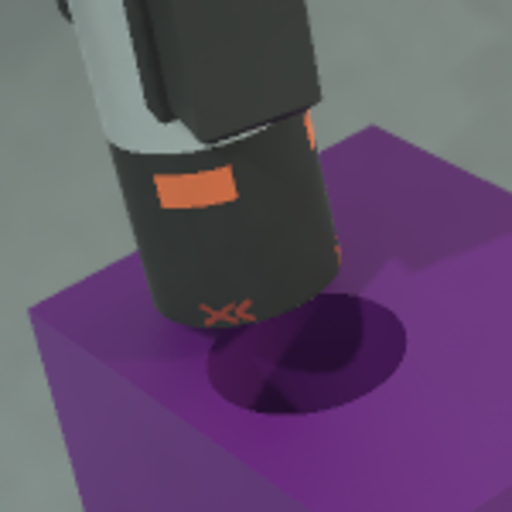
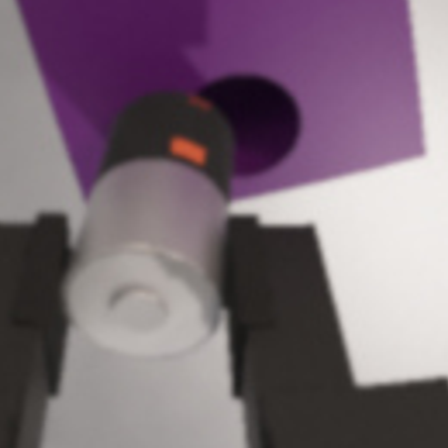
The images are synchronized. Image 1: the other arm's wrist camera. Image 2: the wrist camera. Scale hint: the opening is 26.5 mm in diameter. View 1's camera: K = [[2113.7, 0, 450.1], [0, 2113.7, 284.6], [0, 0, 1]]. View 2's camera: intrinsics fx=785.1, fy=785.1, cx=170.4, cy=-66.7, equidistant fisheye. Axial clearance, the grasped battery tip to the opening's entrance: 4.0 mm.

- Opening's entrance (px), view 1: [306, 351]
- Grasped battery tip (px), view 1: [247, 278]
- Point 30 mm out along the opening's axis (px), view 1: [268, 155]
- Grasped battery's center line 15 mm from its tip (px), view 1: [222, 180]
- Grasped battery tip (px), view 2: [171, 143]
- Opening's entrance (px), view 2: [241, 127]
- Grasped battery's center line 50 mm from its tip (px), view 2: [140, 308]
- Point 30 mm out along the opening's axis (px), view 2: [253, 210]
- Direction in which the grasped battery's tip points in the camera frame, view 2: [0.10, -0.30, 0.95]
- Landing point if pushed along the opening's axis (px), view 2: [171, 133]
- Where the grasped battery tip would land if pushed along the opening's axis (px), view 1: [252, 302]
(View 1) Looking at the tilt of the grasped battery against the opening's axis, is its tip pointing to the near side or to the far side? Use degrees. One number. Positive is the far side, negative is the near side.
-5
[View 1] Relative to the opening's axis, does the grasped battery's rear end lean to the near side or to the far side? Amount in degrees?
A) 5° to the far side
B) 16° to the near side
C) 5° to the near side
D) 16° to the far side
A
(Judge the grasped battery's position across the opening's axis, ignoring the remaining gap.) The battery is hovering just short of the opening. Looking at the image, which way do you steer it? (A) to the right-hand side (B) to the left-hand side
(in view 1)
A
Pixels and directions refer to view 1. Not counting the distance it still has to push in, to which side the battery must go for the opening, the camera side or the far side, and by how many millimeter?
To the camera side, 13.8 mm.
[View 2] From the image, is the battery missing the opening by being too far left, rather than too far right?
Yes
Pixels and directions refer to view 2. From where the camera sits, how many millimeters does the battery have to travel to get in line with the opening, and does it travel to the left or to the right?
14.9 mm, to the right
